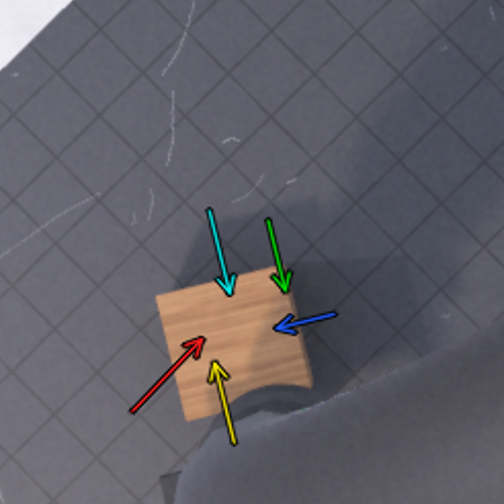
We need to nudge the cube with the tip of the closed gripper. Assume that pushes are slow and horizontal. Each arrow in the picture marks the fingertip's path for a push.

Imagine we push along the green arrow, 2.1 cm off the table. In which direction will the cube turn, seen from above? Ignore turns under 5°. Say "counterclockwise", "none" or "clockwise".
clockwise

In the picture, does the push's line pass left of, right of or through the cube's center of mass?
Right of it

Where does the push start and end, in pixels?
From (268, 219) to (285, 290)
